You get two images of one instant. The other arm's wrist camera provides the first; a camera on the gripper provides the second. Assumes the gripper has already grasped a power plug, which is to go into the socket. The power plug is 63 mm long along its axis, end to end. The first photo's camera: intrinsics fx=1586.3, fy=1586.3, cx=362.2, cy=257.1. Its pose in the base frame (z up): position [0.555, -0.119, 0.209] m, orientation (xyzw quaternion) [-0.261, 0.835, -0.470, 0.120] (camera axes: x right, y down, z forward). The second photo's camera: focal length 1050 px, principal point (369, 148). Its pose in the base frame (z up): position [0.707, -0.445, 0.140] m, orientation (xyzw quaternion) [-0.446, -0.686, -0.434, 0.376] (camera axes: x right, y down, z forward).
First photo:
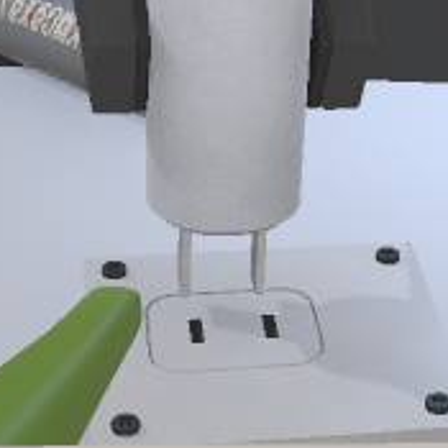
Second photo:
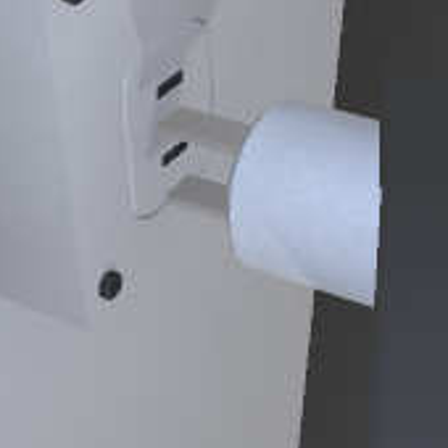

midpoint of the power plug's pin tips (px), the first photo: (220, 287)
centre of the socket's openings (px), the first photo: (233, 328)
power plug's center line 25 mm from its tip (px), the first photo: (224, 160)
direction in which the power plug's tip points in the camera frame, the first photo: [-0.07, 0.85, 0.52]
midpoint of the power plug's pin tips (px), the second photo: (171, 154)
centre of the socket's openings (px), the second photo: (172, 119)
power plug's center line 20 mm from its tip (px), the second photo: (284, 187)
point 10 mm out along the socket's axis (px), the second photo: (226, 135)
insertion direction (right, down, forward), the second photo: [-0.90, -0.26, 0.34]
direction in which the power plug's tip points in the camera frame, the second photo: [-0.90, -0.24, 0.36]
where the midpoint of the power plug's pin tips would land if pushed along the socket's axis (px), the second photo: (148, 147)
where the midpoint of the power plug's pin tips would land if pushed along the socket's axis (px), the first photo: (220, 307)
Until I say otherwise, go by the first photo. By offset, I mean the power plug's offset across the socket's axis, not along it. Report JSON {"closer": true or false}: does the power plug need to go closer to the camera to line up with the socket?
{"closer": true}
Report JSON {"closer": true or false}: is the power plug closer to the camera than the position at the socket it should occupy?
{"closer": false}
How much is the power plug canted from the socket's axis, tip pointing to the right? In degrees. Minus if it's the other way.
-1.7
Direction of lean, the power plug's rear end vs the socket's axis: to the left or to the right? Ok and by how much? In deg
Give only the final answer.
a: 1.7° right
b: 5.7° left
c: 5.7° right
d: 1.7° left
a
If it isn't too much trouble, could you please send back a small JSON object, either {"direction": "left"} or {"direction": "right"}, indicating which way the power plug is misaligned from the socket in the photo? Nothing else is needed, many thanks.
{"direction": "left"}
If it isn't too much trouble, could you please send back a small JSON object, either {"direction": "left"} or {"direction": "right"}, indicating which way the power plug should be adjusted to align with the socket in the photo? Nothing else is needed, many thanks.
{"direction": "right"}
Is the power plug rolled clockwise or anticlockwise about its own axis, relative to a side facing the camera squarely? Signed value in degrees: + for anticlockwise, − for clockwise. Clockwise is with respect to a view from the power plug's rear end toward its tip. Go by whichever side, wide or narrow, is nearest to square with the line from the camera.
+8.0
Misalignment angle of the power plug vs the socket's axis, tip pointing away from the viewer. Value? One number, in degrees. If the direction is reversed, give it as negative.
-0.7
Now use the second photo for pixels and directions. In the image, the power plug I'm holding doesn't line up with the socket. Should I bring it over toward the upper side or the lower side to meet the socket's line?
upper
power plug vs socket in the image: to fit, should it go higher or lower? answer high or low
high
